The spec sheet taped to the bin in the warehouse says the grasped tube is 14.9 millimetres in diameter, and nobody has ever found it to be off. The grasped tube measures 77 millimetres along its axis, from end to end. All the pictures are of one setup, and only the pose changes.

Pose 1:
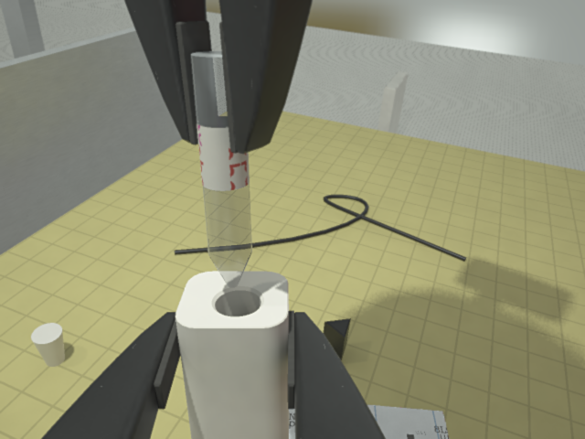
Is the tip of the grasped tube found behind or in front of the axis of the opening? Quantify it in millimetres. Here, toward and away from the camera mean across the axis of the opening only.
behind, 4 mm

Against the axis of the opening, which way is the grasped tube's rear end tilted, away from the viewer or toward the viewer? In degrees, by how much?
0°

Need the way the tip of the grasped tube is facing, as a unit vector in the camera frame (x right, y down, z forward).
[0.00, 0.90, 0.43]

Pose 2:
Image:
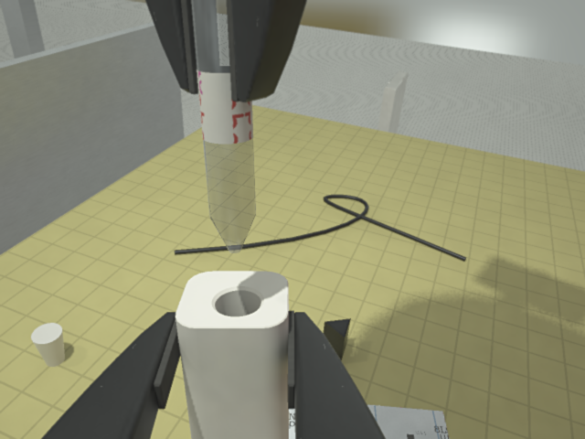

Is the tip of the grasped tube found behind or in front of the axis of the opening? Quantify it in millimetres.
0 mm

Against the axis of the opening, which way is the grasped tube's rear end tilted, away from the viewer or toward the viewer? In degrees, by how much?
0°

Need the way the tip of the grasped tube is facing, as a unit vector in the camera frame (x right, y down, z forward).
[0.00, 0.90, 0.43]

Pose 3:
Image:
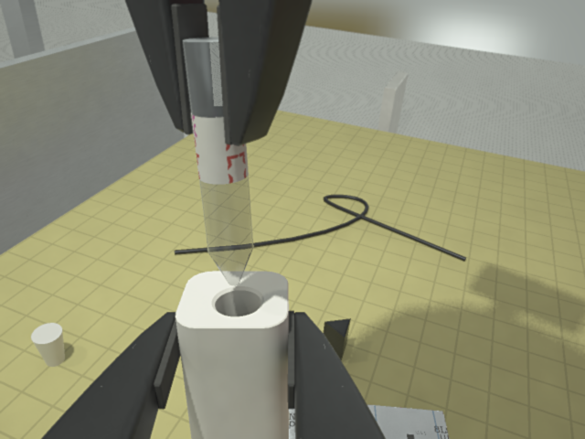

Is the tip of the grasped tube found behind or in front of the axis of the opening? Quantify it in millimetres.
in front, 2 mm

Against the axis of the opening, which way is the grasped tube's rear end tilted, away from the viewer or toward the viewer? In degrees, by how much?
0°

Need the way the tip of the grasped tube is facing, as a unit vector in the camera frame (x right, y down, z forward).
[0.03, 0.90, 0.43]

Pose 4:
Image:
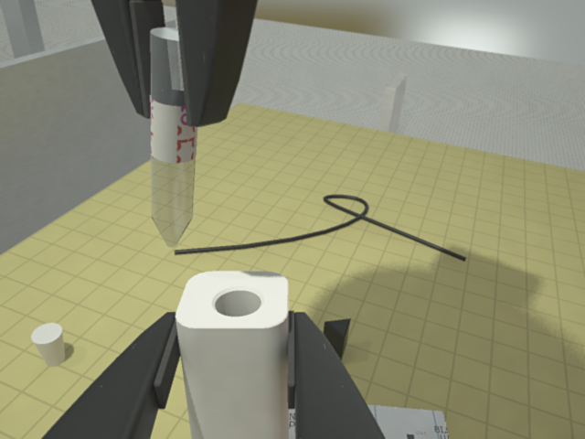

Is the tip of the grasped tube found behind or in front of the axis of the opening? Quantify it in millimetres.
behind, 27 mm

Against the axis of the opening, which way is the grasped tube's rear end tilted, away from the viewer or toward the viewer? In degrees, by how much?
toward, 9°

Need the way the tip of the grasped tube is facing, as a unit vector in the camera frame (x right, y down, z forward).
[-0.16, 0.83, 0.54]

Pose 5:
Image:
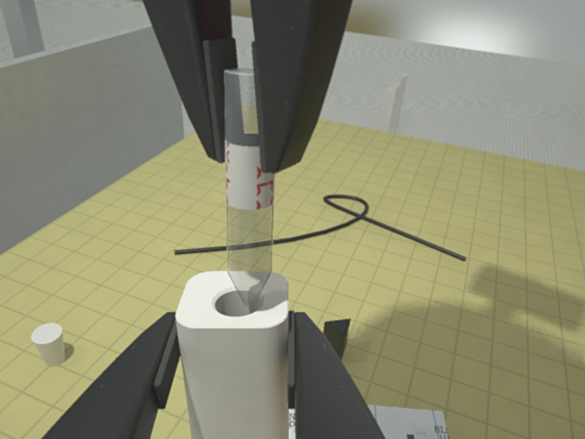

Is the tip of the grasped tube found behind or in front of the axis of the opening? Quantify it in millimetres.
in front, 3 mm

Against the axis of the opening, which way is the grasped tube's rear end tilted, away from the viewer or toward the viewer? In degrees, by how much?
away, 1°

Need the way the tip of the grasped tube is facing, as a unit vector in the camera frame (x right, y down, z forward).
[-0.05, 0.91, 0.41]

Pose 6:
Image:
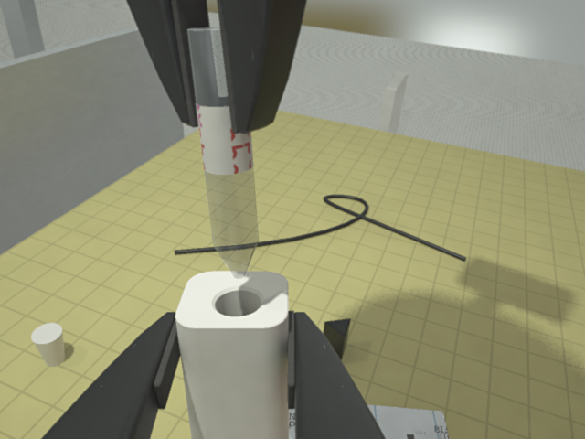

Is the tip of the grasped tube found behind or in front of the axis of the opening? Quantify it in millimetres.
in front, 2 mm

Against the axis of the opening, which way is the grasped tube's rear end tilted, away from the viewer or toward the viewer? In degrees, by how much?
away, 1°

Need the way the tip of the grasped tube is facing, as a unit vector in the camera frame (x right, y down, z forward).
[0.03, 0.91, 0.42]

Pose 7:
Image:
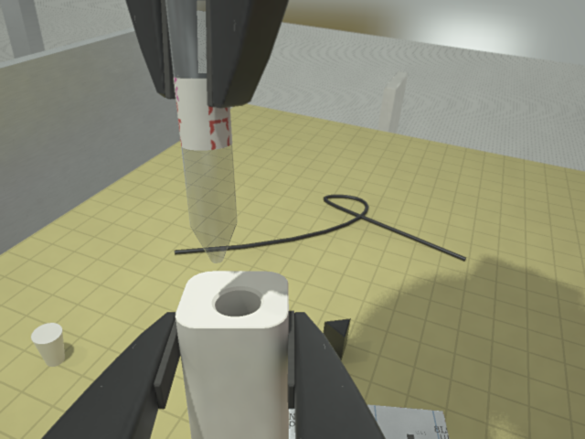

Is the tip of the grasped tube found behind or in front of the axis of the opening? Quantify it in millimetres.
in front, 3 mm

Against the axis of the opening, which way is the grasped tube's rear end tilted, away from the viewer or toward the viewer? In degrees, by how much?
away, 3°

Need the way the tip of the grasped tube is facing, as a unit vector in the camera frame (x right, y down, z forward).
[0.02, 0.92, 0.39]

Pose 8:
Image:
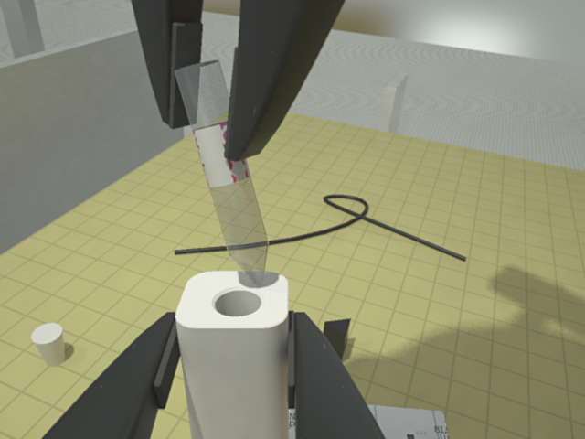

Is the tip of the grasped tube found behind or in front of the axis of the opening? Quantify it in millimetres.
behind, 8 mm

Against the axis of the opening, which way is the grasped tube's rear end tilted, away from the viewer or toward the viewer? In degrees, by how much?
away, 11°

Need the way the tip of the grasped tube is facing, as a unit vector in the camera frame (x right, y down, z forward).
[0.24, 0.94, 0.26]
